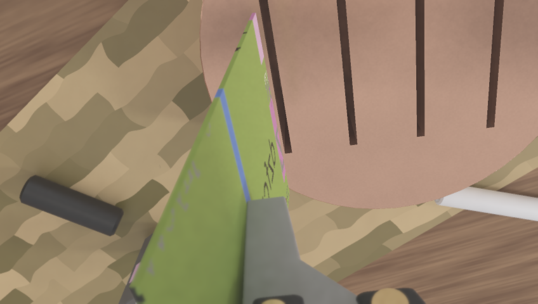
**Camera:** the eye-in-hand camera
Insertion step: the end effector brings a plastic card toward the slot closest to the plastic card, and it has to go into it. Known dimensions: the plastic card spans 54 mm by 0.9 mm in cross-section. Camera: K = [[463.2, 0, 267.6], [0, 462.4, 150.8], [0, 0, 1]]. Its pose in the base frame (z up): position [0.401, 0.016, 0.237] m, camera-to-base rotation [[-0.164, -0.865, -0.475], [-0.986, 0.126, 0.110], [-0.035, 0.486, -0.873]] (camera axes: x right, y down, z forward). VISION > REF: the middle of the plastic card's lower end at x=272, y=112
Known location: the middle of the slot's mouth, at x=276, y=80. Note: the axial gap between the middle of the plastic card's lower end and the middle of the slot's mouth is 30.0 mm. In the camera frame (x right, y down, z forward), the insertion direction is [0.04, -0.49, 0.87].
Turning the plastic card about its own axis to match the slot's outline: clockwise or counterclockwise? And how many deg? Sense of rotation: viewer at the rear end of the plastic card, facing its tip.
0 degrees
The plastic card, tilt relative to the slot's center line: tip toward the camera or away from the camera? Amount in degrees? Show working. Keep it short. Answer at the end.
Tip at x=272, y=112
50 mm back along its center line: x=249, y=238
If it were straight, that would be at x=265, y=228
The difference has a component of 10.5 px away from the camera
At about 4.43 px/mm, that's 10.5 / 4.43 = 2.4 mm
Its rear end leans asin(2.4 / 50) = 3° that way, so its tip points toward the camera
Answer: toward, 3 degrees
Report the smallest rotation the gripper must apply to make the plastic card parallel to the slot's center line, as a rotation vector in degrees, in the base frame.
[4, 2, 0]
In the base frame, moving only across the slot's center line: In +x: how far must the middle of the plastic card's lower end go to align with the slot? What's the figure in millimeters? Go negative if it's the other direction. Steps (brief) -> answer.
Move right ≈ 0.5 mm, along [-0.21, -0.98, 0.00]
Move away from the camera ≈ 2.0 mm, along [-0.98, 0.21, 0.00]
x: 0.5 × -0.21 + 2.0 × -0.98 = -2.1 mm
Answer: -2.1
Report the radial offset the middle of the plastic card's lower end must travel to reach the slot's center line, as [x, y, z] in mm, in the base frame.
[-2.1, 0.0, 0.0]
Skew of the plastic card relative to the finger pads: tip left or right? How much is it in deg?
right, 4 degrees
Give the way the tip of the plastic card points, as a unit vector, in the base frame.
[0.04, -0.06, -1.00]
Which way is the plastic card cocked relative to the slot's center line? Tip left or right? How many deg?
right, 3 degrees
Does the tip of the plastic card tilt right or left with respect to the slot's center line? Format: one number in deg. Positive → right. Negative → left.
3
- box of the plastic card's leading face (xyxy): [253, 17, 288, 188]
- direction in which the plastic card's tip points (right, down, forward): [0.09, -0.52, 0.85]
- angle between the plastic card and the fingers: 10 degrees
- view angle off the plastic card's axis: 27 degrees
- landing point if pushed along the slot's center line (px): x=275, y=74
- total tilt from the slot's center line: 4 degrees
